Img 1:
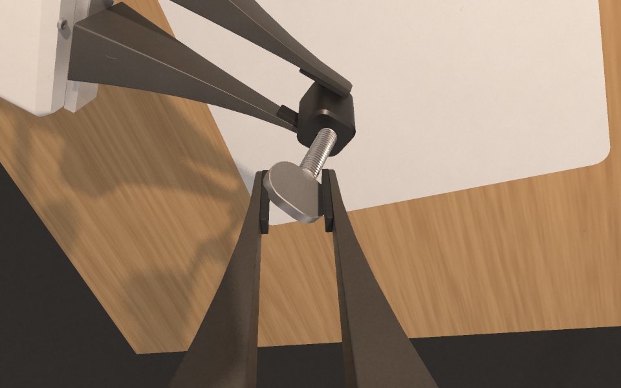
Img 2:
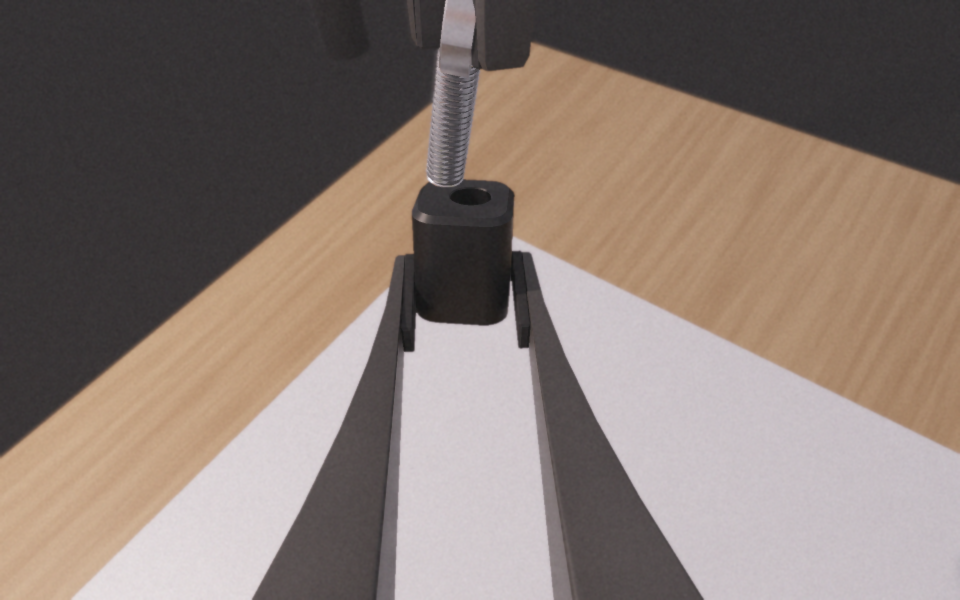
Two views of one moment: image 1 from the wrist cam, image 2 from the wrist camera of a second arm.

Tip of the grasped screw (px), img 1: (328, 135)
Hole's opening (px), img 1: (325, 138)
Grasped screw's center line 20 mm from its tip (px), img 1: (311, 165)
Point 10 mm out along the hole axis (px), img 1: (325, 153)
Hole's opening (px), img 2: (470, 195)
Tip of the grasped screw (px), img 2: (444, 176)
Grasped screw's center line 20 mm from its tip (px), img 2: (455, 91)
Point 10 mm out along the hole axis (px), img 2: (471, 150)
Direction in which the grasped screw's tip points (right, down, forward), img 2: [-0.14, 0.63, 0.77]
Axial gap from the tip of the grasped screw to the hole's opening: 5.3 mm
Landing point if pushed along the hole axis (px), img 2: (445, 199)
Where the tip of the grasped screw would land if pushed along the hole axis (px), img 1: (327, 128)

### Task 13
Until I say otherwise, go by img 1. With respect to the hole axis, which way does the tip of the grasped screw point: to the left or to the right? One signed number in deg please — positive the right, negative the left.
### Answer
18

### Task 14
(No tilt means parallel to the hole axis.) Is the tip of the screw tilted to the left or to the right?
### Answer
The tip is tilted to the right.

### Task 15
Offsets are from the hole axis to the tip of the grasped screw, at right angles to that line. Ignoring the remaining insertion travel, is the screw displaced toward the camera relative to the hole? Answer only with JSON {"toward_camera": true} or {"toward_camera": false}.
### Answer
{"toward_camera": true}

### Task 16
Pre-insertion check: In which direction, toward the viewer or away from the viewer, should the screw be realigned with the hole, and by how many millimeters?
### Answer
Away from the viewer, 5.7 mm

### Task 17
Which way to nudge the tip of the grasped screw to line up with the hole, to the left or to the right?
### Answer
Left

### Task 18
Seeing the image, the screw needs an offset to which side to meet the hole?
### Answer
The left

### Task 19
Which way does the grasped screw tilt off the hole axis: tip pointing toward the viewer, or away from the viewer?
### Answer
Away

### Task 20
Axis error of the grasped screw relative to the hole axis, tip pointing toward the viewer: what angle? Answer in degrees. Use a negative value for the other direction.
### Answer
-2

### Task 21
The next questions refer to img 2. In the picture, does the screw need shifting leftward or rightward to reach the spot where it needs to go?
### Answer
It needs shifting rightward.

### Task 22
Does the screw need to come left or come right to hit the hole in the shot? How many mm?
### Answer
Right, 5.4 mm
